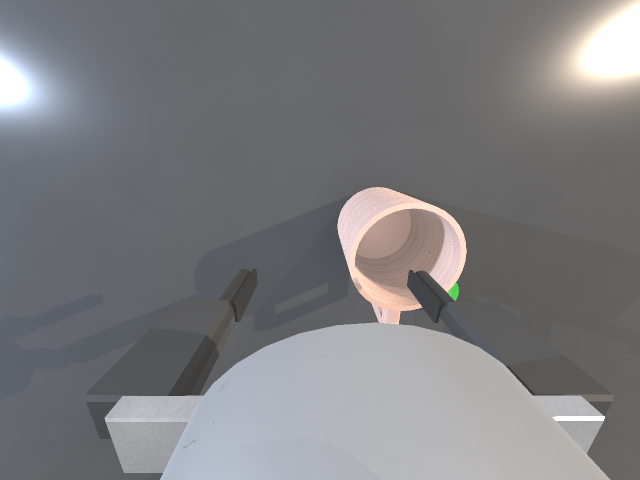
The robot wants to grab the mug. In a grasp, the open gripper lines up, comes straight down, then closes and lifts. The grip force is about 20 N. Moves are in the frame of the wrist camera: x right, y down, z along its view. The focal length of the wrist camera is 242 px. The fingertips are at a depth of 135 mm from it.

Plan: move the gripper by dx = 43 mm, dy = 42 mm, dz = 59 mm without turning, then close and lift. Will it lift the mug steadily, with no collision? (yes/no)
yes
